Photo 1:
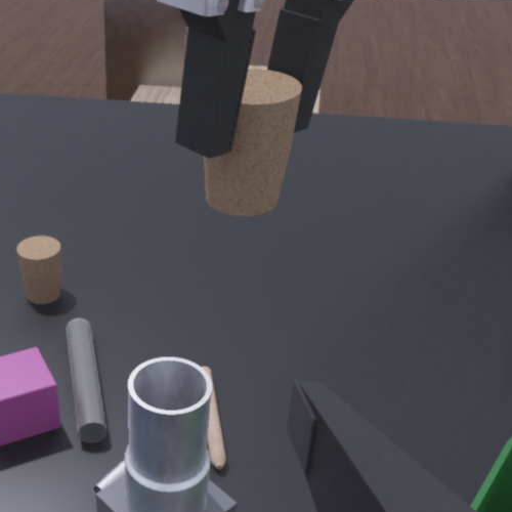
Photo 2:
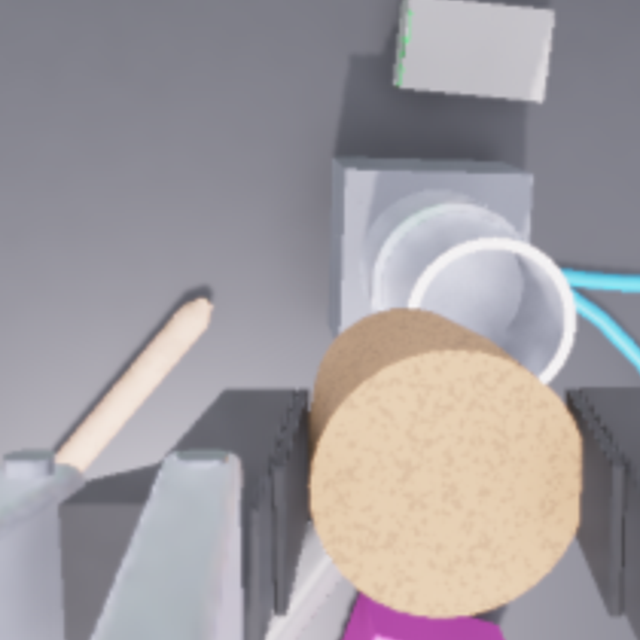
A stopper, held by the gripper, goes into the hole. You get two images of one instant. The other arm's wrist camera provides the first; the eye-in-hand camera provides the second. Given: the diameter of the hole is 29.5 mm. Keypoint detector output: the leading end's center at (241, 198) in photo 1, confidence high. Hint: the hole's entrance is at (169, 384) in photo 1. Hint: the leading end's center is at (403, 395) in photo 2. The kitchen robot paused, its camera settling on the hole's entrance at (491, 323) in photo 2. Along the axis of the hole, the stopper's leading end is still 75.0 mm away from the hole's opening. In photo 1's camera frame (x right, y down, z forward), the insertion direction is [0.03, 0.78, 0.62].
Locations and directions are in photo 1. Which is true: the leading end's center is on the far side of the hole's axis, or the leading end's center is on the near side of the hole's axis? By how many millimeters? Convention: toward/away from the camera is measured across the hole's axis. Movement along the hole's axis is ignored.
16.7 mm to the far side
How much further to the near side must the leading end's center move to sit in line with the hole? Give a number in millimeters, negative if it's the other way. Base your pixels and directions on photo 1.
16.7
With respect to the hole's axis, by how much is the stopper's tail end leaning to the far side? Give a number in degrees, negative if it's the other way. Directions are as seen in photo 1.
0
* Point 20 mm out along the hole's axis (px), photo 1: (171, 345)
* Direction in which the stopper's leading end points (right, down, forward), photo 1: [0.03, 0.78, 0.62]
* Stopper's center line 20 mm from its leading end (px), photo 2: (423, 436)
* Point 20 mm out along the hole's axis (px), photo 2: (512, 345)
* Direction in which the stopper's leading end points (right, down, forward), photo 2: [-0.10, -0.22, 0.97]
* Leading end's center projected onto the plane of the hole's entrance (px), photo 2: (352, 297)
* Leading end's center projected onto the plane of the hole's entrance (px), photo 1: (225, 360)
